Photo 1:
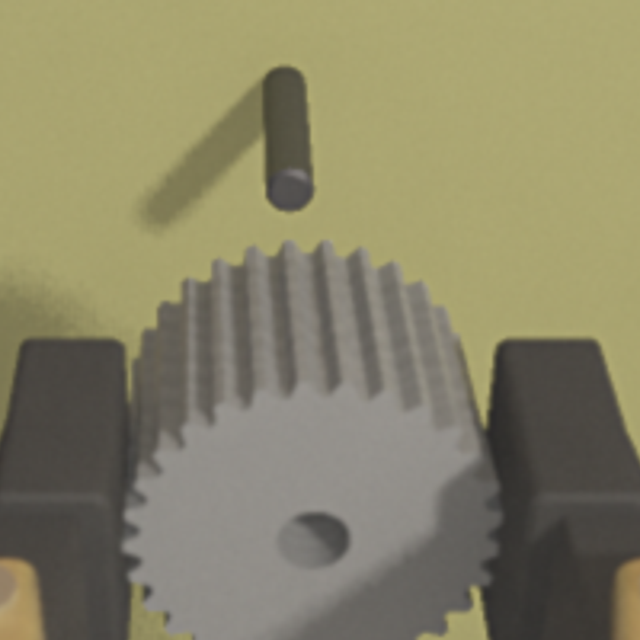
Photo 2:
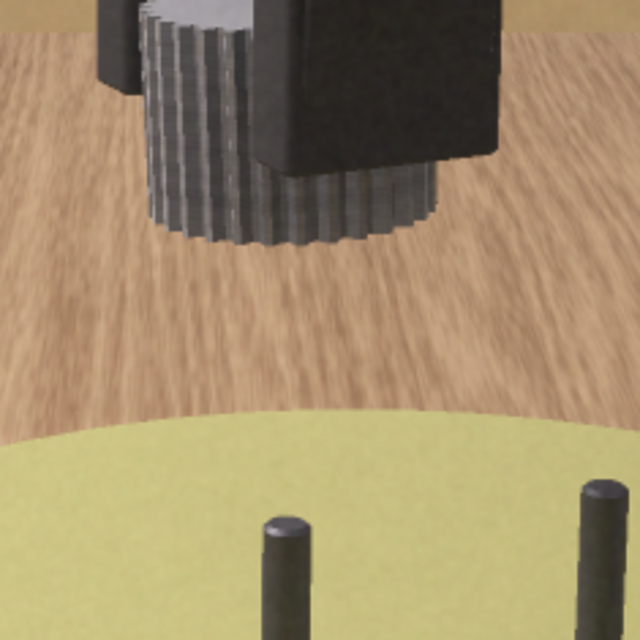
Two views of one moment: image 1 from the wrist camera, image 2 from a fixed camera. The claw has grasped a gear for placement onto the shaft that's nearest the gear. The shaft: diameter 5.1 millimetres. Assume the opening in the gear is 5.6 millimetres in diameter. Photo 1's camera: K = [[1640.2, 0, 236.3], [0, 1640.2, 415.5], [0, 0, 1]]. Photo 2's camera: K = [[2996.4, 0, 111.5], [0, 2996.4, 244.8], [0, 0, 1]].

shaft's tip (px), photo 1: (290, 193)
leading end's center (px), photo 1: (298, 387)
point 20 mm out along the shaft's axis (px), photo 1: (295, 298)
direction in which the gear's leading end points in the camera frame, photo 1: [-0.03, -0.57, 0.82]
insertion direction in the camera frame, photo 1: [0.00, -0.60, 0.80]
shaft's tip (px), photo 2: (287, 522)
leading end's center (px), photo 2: (292, 207)
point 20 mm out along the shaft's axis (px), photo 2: (289, 338)
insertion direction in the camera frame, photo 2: [0.01, 0.96, 0.27]
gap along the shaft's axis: 33.8 mm
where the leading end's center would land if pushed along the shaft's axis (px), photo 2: (289, 523)
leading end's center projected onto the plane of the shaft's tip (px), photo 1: (288, 194)
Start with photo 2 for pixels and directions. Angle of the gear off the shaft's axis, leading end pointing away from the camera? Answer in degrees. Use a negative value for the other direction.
0
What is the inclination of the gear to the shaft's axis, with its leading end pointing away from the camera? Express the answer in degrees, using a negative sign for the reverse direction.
0
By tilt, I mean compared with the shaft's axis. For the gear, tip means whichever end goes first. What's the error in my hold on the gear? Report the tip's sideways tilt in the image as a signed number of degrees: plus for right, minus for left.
3°
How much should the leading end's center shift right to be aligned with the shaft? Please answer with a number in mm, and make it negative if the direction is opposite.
-0.2
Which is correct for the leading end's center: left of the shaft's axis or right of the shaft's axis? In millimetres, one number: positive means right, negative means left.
+0.2
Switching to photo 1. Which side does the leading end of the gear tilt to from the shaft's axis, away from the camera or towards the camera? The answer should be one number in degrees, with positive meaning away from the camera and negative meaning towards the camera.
+2
